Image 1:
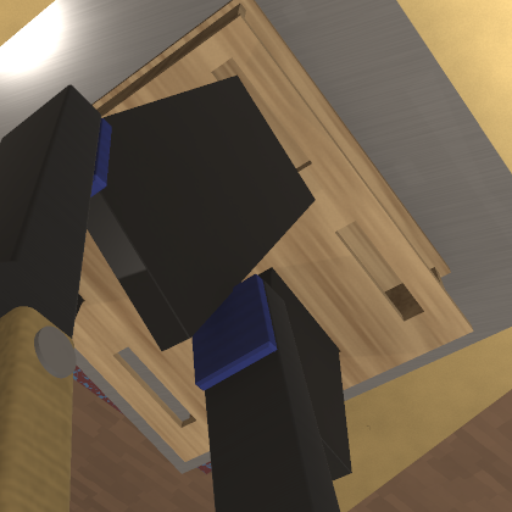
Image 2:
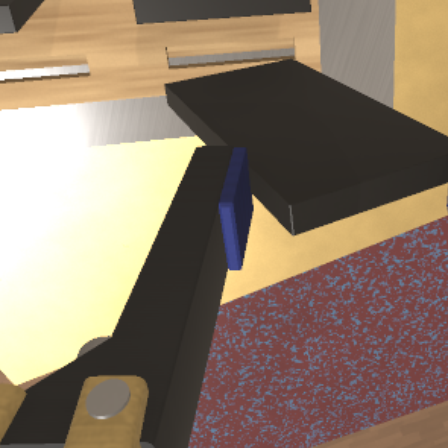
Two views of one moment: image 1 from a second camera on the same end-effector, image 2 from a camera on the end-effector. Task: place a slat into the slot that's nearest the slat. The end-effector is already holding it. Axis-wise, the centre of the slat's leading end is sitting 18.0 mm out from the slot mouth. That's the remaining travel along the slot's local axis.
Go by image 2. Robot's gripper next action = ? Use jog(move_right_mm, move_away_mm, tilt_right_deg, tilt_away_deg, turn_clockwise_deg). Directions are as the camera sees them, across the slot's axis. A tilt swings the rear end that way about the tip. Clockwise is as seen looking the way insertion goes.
jog(0.6, -1.5, -19, 8, 0)
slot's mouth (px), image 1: x=262, y=118
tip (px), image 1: x=267, y=142
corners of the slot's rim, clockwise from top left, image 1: x=211, y=72, x=232, y=57, x=312, y=163, x=291, y=176
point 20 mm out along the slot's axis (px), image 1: x=260, y=146
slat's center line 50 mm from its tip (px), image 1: x=191, y=191
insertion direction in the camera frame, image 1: [0.15, -0.43, 0.89]
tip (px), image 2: x=232, y=80
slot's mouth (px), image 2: x=232, y=53
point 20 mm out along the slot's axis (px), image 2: x=234, y=78
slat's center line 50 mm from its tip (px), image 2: x=309, y=134
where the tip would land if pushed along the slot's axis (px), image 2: x=230, y=57
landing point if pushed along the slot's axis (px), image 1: x=268, y=117
